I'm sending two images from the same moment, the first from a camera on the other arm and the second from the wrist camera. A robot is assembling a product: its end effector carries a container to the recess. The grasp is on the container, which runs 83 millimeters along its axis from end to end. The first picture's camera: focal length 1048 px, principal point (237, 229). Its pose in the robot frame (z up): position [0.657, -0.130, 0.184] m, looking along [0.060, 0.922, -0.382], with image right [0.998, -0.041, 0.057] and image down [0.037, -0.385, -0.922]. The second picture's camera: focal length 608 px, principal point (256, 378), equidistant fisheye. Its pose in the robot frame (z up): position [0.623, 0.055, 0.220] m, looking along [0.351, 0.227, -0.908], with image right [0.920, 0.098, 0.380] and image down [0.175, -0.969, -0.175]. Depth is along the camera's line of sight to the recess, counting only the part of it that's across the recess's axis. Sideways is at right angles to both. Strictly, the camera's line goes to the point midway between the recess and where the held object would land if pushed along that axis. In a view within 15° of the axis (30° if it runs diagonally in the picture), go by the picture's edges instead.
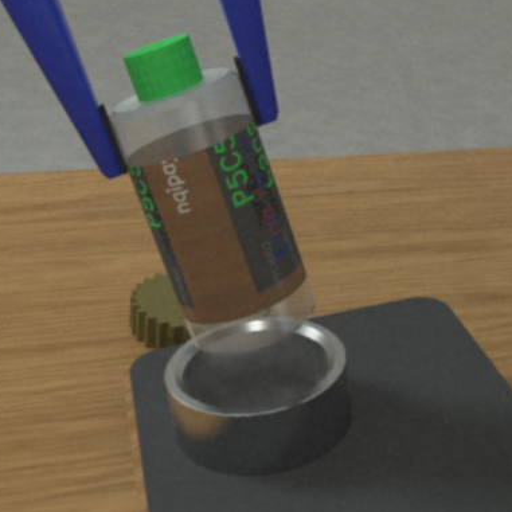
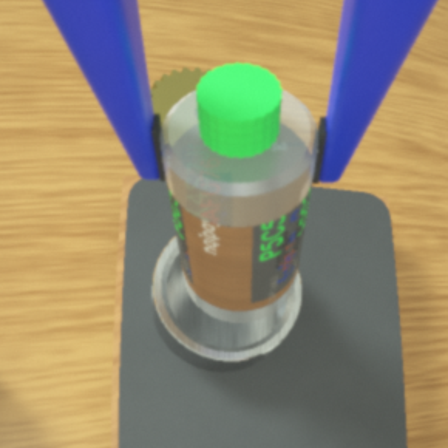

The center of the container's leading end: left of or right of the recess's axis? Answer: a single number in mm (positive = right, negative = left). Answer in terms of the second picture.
1.8
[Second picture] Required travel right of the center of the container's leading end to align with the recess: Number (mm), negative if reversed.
-1.8
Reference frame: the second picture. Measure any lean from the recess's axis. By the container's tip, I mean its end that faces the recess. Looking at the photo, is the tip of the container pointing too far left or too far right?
It's pointing too far right.
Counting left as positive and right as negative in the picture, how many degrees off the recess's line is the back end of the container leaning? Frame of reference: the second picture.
12°
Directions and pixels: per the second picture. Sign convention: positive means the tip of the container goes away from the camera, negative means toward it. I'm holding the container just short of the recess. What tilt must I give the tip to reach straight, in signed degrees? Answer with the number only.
4
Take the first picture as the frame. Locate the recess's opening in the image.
(254, 361)
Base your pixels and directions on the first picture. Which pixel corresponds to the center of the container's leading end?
(256, 325)
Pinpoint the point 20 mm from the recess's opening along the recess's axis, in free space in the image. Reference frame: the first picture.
(245, 300)
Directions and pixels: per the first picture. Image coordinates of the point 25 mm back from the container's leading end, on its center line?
(227, 246)
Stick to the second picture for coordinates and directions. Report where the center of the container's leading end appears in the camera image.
(240, 274)
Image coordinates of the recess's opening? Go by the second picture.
(229, 286)
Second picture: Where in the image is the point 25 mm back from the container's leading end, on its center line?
(240, 234)
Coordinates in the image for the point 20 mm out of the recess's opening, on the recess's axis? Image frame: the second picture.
(238, 265)
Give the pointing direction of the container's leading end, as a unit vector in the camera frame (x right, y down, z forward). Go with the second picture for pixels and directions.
[-0.02, 0.32, 0.95]
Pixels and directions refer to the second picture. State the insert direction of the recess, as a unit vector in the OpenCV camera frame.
[-0.19, 0.18, 0.96]
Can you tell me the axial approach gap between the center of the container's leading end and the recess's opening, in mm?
11.3 mm
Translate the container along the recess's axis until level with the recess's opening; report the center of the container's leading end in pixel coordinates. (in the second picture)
(234, 286)
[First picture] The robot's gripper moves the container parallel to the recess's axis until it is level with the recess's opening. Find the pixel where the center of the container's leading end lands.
(261, 359)
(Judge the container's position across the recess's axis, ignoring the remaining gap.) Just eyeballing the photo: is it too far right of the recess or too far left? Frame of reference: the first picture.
It's too far right.
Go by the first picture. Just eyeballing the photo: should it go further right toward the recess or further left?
It should go further left.
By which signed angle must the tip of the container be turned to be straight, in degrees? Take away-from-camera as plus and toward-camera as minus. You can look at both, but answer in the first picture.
+7°
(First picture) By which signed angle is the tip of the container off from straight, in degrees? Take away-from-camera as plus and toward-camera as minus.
-7°
